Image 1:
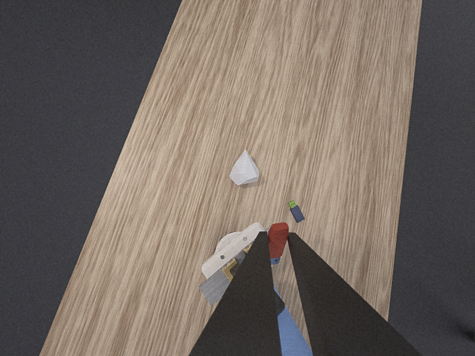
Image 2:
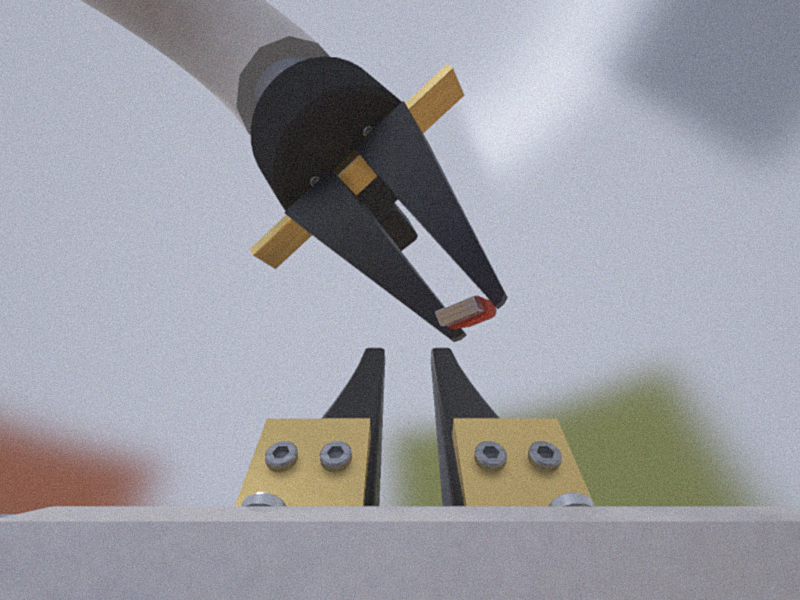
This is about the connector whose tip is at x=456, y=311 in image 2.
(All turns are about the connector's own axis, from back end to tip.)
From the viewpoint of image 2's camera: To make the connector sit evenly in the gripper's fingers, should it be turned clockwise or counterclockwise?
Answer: counterclockwise
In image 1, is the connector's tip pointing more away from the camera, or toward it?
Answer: away
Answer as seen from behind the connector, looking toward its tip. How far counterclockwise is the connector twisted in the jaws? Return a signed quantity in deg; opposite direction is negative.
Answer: 18
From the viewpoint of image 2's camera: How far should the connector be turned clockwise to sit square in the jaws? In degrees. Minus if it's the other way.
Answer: -18
